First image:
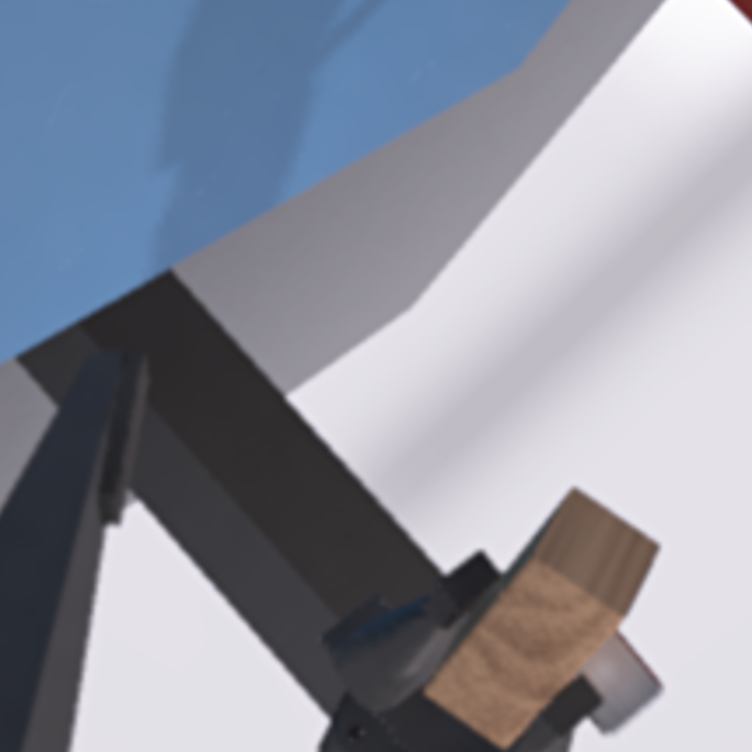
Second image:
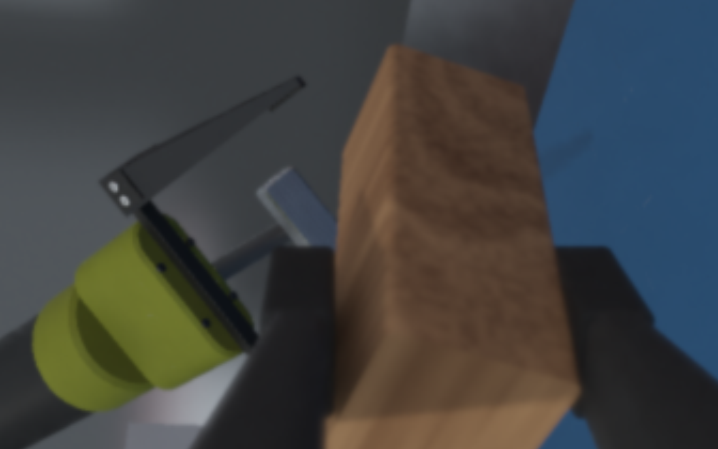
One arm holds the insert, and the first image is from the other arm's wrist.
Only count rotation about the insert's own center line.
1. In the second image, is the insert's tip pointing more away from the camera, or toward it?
Away
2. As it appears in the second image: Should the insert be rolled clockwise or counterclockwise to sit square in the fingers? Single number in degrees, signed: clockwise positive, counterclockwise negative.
-19
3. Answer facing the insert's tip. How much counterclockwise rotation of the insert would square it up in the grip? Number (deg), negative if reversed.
-19
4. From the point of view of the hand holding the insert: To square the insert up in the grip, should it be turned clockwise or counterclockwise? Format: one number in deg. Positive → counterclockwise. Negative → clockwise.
+19
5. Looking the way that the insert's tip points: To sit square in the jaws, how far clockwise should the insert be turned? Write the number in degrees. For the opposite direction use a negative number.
-19
